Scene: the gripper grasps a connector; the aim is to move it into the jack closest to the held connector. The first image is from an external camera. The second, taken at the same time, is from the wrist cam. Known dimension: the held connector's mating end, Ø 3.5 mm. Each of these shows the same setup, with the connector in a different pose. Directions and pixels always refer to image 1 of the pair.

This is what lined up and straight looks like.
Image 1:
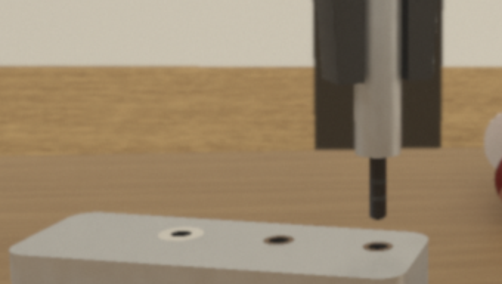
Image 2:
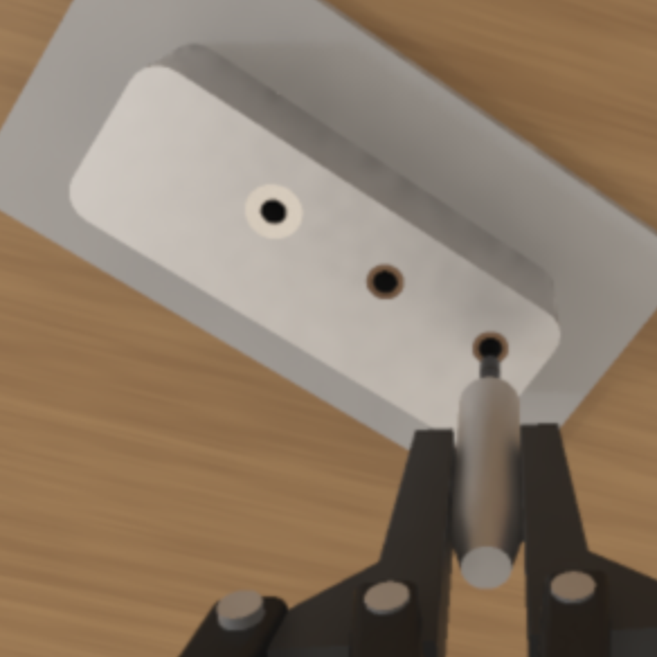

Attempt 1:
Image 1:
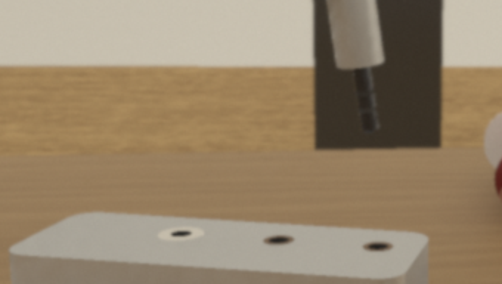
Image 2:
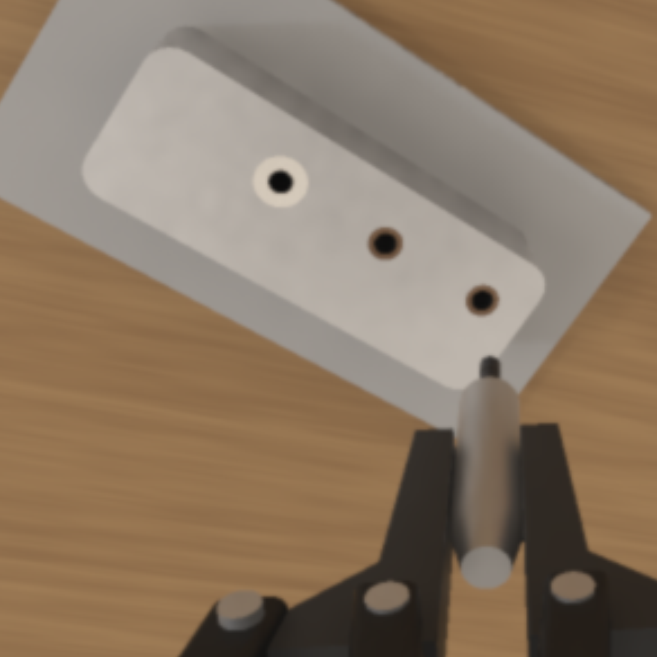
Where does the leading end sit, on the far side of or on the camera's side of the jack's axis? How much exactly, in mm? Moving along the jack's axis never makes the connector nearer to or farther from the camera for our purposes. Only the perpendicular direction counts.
1.3 mm to the camera's side

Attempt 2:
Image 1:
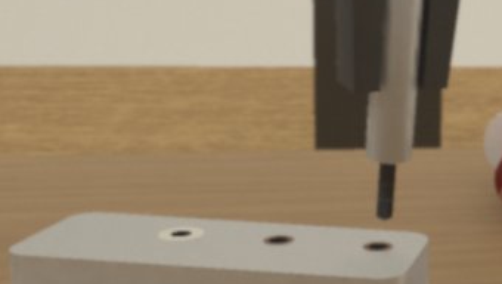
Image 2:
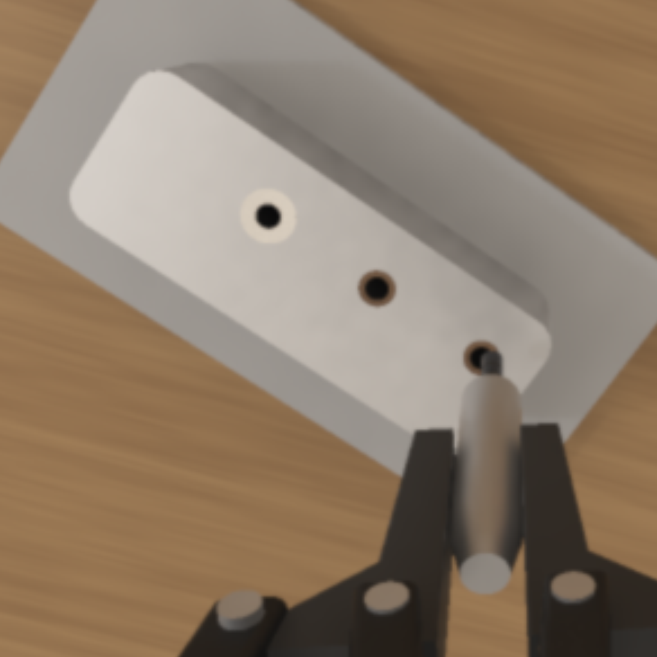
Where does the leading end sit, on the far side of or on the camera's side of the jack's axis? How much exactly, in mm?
2.4 mm to the far side

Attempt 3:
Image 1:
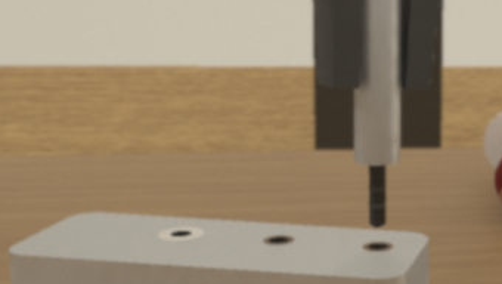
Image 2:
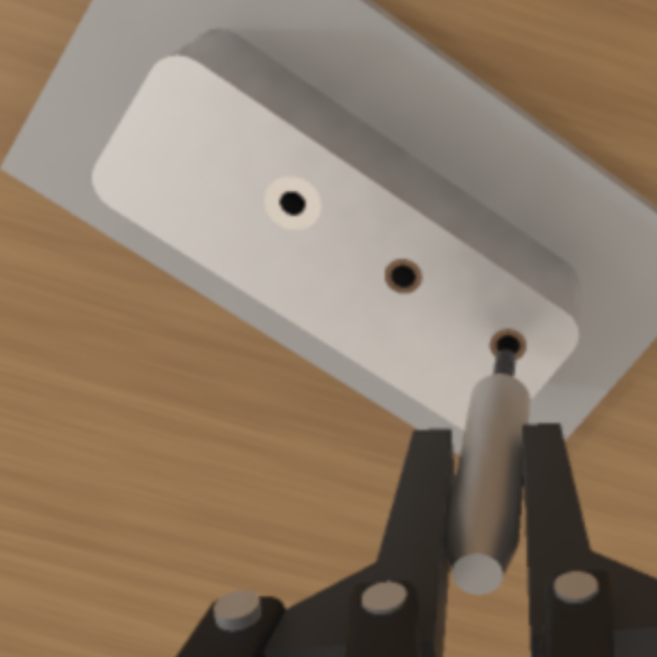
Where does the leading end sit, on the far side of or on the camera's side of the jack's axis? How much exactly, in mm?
0.1 mm to the far side

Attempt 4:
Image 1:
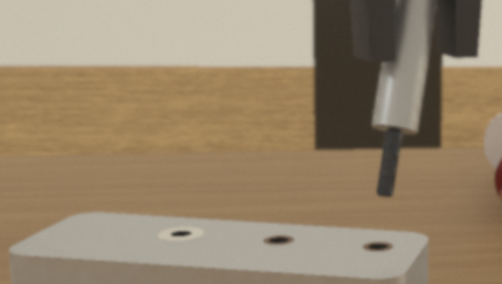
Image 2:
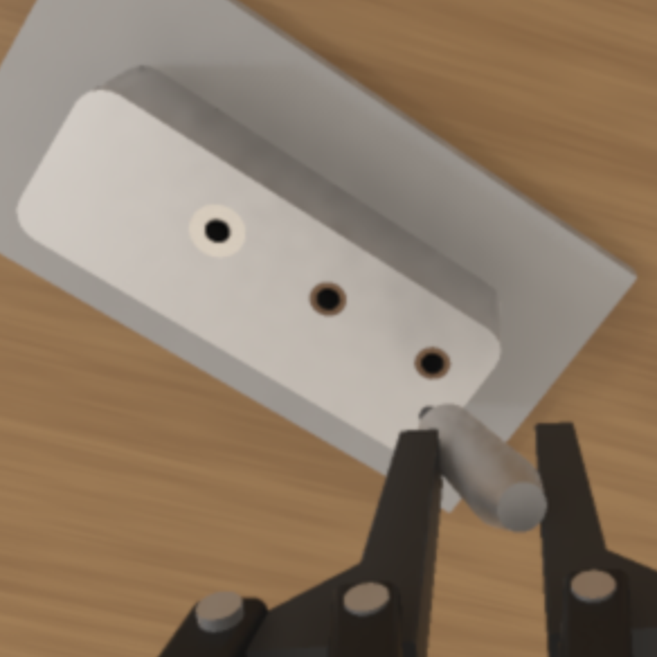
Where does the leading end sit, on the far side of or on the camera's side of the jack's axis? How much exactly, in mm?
3.6 mm to the camera's side
